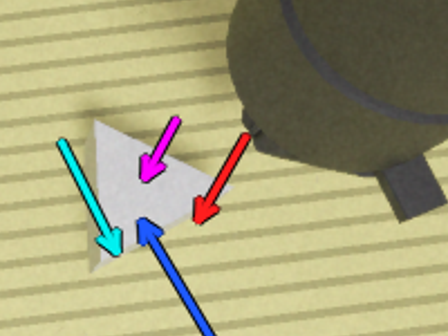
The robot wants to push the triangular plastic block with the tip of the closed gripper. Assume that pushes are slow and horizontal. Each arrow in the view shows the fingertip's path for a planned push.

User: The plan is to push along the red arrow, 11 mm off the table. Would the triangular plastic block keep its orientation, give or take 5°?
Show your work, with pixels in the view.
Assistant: The push goes from (246, 136) to (198, 219).
In the view, it goes mostly down.
The center of mass is at (134, 199). Projected to the push's height, it's at (131, 203).
The push's line passes right of the center of mass.
Pushing down, right of the center of mass, turns it clockwise.
Answer: No
